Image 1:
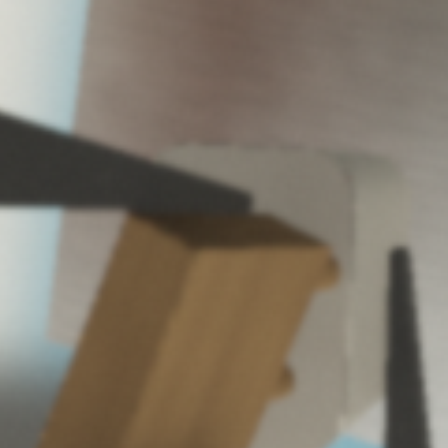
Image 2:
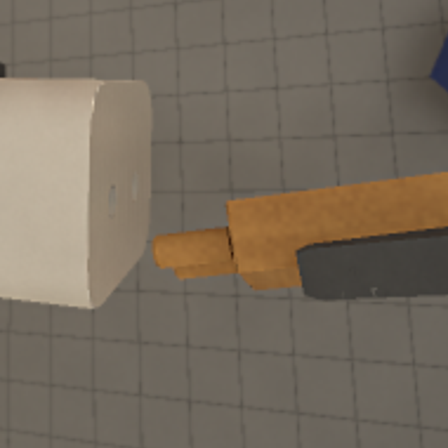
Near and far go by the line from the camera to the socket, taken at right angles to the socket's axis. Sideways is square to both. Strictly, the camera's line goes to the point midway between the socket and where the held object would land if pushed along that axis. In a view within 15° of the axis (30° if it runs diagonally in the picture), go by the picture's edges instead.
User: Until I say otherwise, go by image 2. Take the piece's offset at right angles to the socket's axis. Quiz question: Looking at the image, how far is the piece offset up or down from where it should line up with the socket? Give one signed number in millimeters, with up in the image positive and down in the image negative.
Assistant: -9.7 mm
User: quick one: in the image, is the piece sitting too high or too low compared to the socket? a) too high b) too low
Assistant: b
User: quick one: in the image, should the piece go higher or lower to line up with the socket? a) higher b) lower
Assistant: a
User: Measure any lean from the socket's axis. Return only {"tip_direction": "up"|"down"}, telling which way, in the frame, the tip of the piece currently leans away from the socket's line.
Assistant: {"tip_direction": "down"}
